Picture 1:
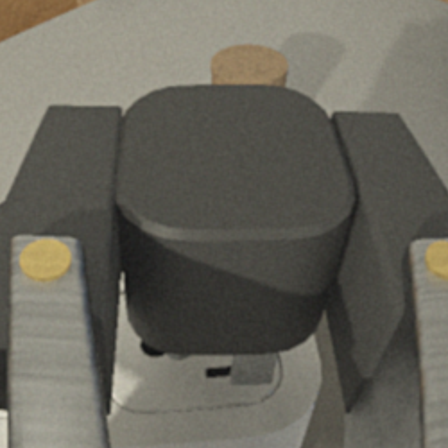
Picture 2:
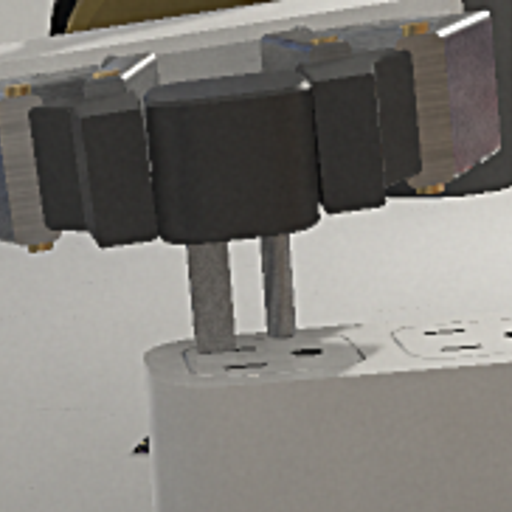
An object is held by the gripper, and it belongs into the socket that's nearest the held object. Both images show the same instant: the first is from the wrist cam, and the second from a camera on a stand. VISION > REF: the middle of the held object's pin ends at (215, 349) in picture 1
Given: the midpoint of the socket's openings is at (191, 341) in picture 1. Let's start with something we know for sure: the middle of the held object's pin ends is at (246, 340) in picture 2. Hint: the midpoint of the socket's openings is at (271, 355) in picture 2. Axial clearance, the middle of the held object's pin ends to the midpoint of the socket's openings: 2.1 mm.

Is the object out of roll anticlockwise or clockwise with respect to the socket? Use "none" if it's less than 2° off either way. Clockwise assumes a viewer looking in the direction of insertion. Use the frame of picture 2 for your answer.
Clockwise
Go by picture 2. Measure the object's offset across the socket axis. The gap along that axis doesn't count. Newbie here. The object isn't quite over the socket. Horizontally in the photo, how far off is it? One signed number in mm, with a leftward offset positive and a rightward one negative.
+4.0 mm
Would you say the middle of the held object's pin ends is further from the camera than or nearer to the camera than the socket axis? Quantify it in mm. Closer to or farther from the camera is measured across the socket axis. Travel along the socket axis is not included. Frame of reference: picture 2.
2.7 mm further
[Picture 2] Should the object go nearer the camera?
Yes
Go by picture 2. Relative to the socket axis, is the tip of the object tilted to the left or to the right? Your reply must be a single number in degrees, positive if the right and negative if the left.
2
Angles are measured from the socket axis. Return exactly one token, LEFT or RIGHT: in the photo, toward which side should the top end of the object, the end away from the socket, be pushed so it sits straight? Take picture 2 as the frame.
RIGHT
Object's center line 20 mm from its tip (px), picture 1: (222, 268)
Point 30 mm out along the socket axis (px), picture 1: (187, 214)
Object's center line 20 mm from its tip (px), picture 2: (236, 219)
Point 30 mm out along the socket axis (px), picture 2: (264, 169)
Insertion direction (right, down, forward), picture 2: [0.08, 0.93, 0.35]
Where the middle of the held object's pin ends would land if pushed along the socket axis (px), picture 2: (246, 353)
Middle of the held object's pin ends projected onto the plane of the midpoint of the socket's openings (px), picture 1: (215, 355)
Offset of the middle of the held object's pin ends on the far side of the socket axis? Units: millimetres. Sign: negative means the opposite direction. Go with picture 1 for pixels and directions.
-2.9
